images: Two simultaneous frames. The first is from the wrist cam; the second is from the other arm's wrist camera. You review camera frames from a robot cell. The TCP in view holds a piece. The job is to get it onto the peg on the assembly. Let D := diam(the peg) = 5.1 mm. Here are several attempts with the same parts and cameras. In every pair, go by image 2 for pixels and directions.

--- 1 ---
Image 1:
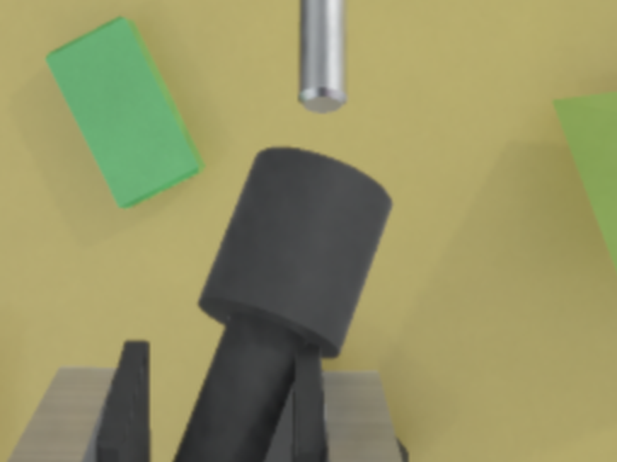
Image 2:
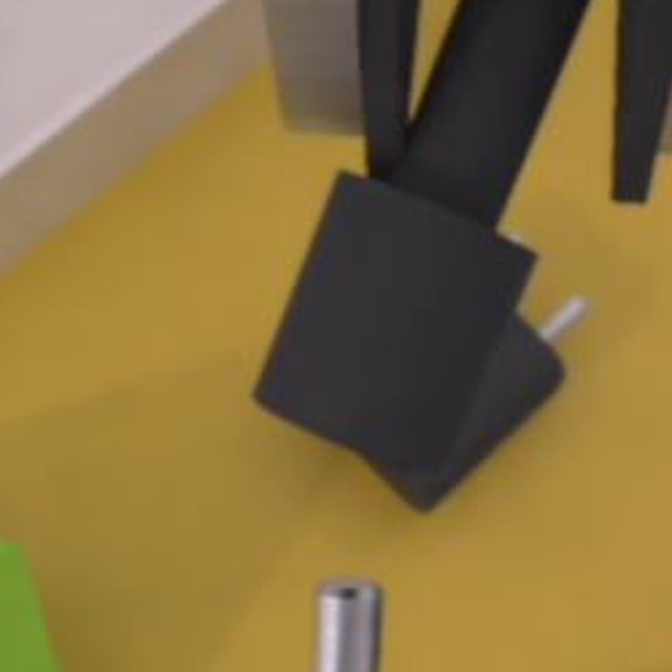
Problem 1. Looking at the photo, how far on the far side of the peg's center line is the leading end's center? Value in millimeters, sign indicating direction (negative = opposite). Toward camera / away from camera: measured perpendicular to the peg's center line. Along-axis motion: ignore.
-6.3
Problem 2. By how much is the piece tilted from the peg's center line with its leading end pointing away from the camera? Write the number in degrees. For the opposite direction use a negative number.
-3
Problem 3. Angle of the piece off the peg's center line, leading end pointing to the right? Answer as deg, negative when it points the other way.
-19
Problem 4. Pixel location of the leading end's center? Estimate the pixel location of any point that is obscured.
x=348, y=439
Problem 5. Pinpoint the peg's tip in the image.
x=349, y=581
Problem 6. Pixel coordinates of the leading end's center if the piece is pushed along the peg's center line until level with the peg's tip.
x=341, y=603

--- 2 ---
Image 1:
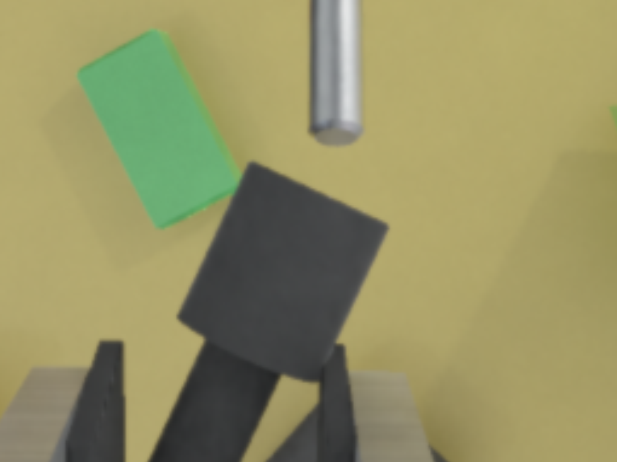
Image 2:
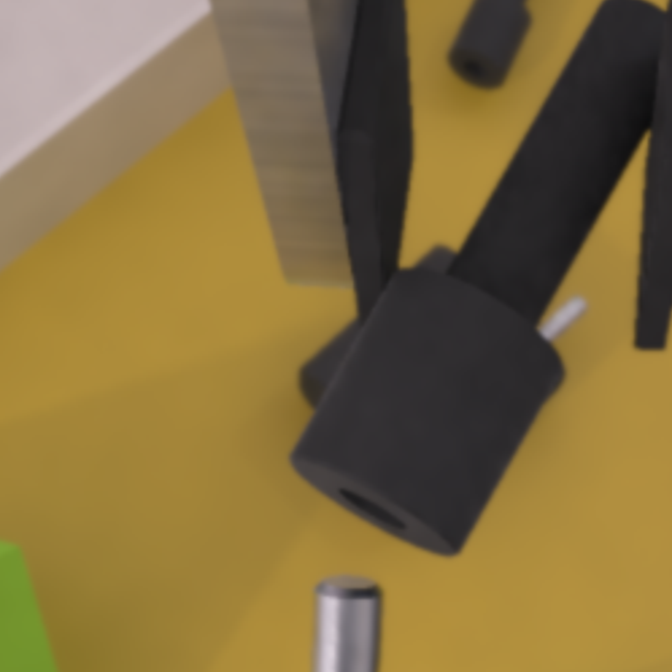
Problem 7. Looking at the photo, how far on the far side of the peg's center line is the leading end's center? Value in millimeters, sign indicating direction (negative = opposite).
-0.3
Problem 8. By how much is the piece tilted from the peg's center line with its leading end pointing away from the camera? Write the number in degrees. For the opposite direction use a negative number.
-21
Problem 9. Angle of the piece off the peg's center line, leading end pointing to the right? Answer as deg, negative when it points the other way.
-27
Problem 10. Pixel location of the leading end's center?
x=372, y=509
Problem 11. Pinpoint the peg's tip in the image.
x=349, y=581
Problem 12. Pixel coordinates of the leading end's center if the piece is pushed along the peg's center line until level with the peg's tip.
x=368, y=583
